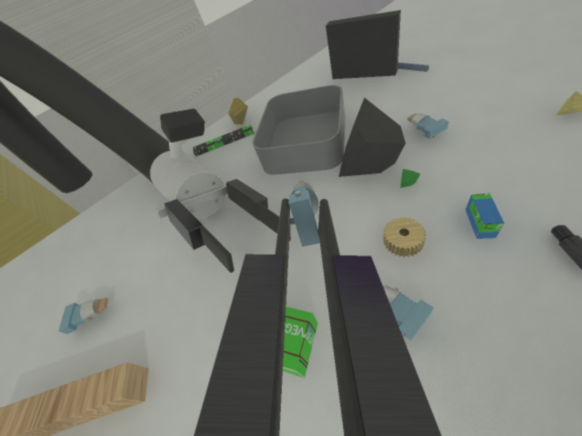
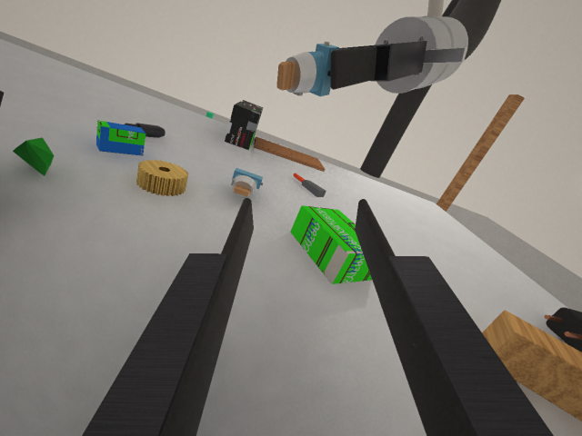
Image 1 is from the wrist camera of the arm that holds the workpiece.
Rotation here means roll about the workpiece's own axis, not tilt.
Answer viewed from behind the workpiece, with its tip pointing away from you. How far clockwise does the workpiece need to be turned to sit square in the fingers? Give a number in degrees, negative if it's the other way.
+15
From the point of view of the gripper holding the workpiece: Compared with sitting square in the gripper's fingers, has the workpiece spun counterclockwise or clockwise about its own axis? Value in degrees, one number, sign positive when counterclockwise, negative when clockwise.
+15
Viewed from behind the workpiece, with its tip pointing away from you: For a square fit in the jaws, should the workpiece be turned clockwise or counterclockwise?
clockwise
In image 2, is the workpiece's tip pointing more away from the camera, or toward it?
toward
